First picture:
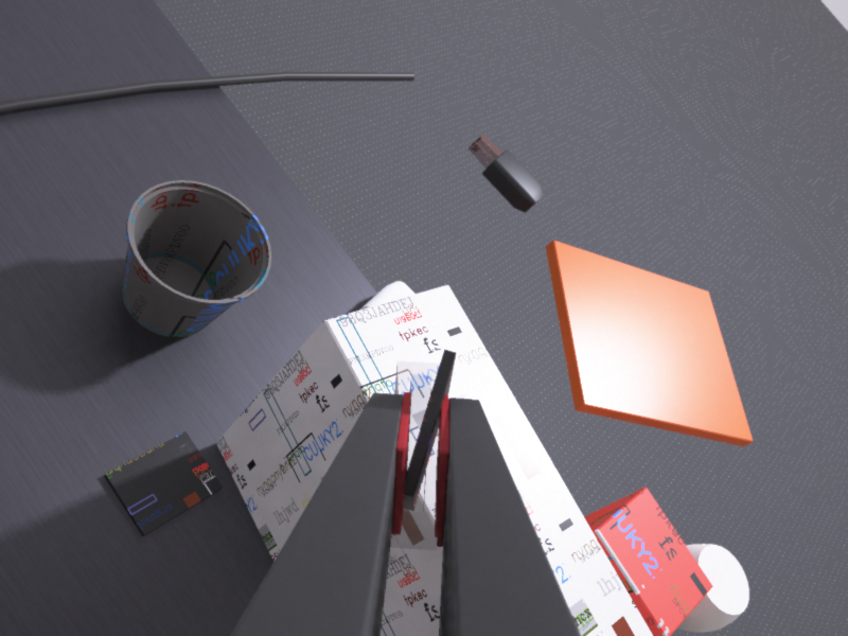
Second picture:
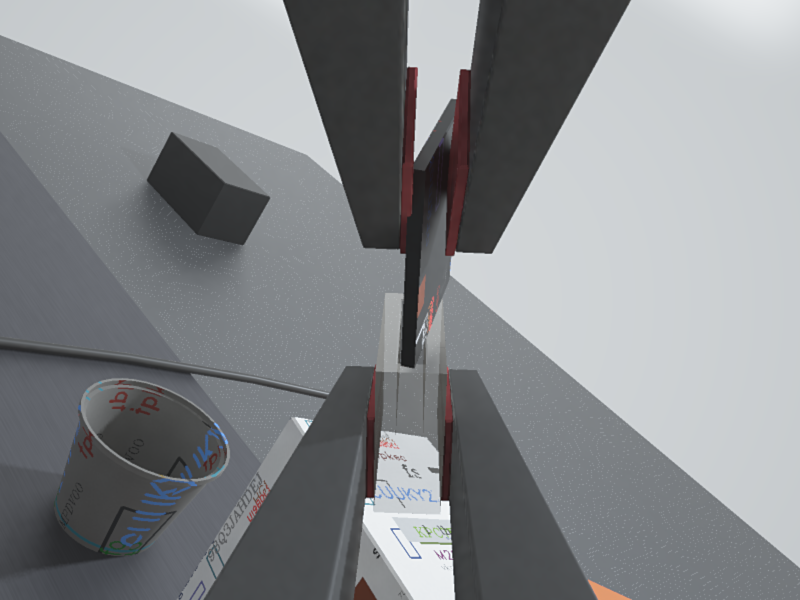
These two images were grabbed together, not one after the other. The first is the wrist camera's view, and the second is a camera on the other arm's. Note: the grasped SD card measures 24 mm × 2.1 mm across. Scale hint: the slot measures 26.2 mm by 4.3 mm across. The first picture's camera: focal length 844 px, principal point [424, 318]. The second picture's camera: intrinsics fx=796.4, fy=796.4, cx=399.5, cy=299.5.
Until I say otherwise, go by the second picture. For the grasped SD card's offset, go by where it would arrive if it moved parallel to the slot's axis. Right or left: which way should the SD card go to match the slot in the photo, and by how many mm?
Left, 2 mm
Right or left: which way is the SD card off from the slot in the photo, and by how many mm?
Right, 2 mm
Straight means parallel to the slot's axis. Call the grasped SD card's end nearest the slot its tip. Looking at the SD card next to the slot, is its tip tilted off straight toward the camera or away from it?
Its tip is tilted off away from the camera.
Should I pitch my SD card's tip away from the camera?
No.
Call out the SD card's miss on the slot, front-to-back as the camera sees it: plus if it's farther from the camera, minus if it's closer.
-5 mm
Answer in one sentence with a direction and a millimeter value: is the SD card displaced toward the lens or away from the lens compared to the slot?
It is displaced 5 mm toward the lens.
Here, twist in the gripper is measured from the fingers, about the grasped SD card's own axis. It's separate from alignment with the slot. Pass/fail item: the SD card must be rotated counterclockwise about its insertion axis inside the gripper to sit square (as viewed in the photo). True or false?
True
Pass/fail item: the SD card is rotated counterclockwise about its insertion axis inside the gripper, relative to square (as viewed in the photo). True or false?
False
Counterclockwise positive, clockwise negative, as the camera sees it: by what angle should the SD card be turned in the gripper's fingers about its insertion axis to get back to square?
13°
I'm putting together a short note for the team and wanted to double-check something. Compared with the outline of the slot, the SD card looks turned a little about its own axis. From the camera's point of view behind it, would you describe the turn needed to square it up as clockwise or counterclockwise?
Counterclockwise
